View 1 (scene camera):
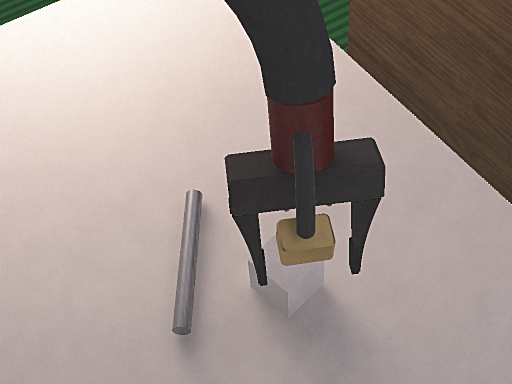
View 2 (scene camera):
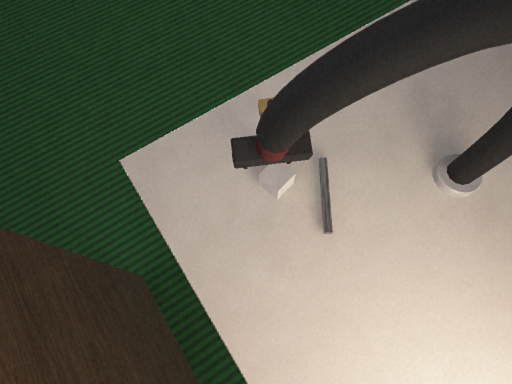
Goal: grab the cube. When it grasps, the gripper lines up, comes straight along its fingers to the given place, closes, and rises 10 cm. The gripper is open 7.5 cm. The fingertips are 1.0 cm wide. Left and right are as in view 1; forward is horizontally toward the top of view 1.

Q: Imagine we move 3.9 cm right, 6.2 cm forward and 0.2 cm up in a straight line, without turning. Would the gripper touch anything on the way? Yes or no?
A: No
